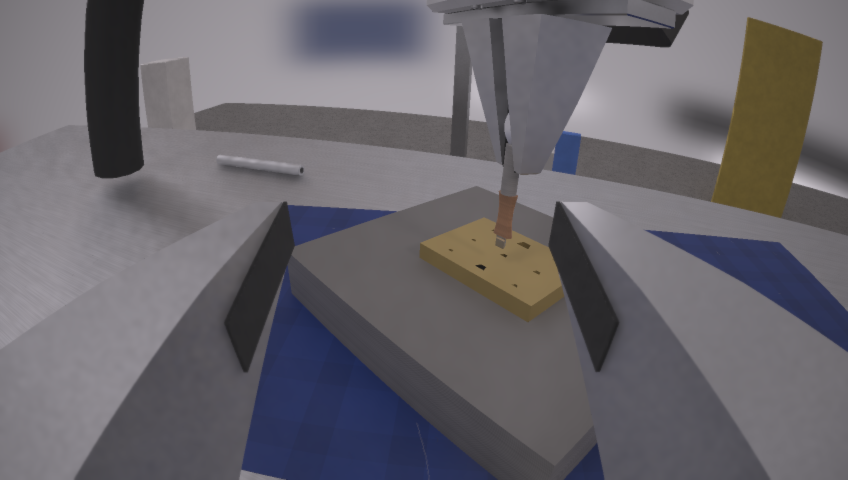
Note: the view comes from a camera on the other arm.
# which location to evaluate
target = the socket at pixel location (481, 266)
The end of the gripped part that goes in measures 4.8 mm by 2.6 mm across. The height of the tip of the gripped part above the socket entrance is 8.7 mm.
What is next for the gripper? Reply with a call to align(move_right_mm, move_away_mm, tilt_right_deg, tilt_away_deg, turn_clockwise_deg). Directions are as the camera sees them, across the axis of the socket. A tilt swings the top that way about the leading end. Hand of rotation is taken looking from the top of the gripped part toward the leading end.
align(-7.8, -5.5, -1, -2, 1)
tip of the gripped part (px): (500, 246)
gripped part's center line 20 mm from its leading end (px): (506, 206)
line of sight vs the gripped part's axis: 64 degrees
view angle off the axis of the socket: 59 degrees
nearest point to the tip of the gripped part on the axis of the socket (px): (483, 250)
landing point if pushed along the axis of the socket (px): (498, 262)
